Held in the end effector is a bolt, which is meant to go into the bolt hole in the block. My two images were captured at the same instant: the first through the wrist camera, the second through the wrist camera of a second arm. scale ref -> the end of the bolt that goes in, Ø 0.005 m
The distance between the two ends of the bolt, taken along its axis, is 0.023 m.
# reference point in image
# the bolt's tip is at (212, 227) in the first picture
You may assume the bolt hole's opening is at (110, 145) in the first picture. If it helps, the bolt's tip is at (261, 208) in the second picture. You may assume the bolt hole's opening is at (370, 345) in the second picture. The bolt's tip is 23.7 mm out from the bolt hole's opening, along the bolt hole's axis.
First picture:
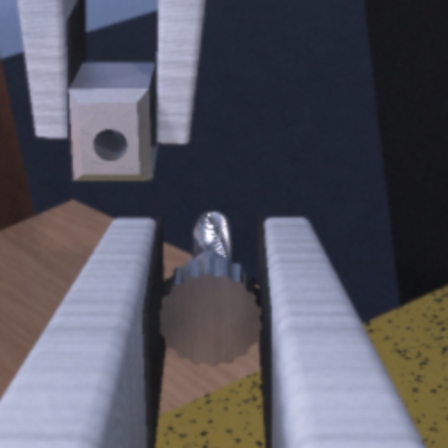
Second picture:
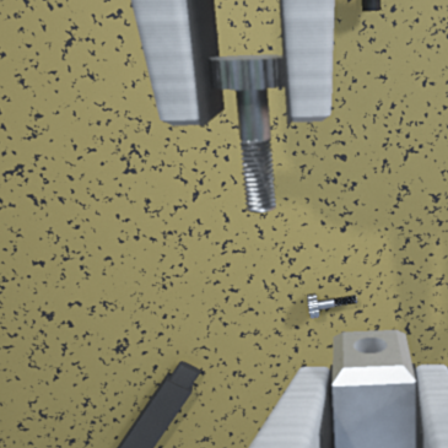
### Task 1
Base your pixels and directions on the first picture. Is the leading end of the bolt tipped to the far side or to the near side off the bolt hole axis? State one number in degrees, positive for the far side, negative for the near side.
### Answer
0

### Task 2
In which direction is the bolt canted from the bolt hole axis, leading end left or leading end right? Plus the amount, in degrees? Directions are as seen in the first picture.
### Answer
0 degrees
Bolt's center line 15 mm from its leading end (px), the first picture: (211, 283)
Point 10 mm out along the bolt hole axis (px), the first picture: (102, 169)
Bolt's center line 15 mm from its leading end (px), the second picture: (253, 114)
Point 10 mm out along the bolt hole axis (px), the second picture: (369, 290)
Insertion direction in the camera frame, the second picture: [0.02, 0.95, 0.33]
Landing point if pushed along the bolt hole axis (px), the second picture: (271, 340)
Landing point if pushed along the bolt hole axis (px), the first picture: (214, 161)
